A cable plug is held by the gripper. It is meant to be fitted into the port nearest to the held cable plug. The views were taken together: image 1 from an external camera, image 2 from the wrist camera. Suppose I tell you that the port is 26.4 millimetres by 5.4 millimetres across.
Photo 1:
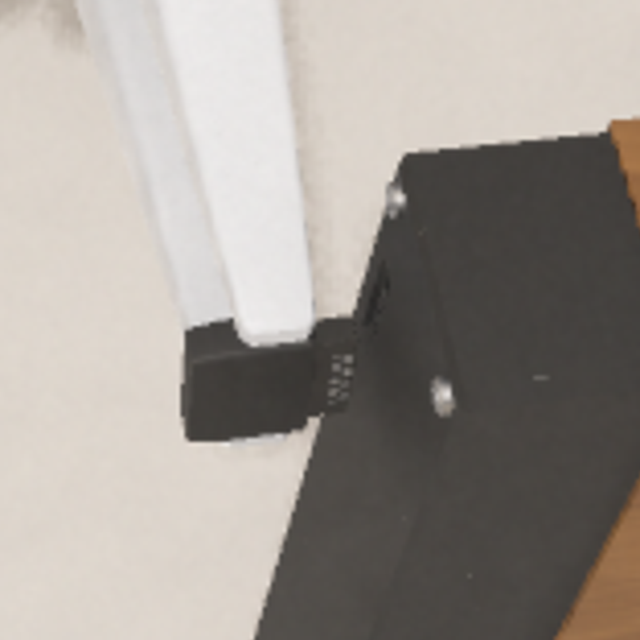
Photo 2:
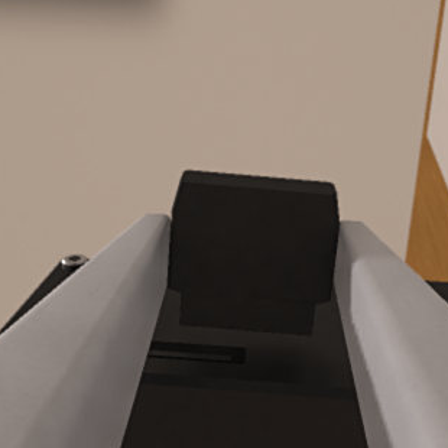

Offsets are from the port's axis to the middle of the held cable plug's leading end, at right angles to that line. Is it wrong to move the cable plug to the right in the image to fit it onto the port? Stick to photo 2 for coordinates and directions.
Yes

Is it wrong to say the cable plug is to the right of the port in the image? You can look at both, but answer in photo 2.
No

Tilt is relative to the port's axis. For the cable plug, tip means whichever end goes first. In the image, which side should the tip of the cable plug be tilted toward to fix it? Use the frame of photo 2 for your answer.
Right

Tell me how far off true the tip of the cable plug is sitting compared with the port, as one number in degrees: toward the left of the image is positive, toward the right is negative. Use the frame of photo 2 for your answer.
3.0°

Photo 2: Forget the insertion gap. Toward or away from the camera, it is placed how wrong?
Too far away from the camera

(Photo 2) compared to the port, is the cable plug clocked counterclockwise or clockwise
counterclockwise

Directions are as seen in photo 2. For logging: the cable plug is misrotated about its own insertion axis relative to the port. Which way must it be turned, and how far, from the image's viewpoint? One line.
clockwise 3.7 degrees
